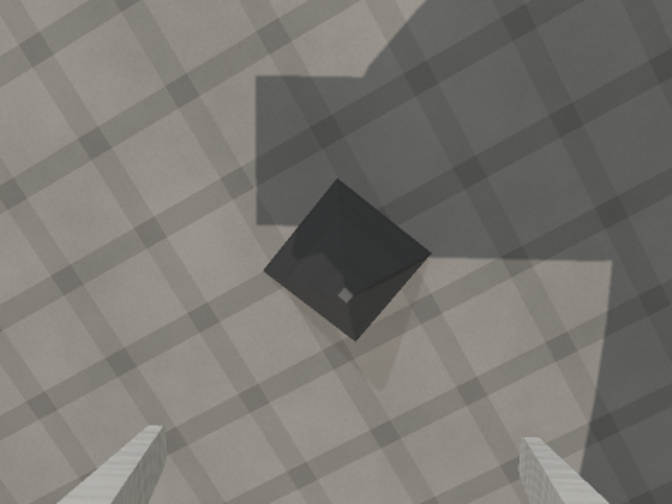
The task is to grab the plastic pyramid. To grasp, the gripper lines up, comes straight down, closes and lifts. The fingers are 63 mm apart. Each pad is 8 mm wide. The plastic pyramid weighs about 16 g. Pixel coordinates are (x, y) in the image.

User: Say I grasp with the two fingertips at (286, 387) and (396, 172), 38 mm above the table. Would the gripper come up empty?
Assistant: Yes
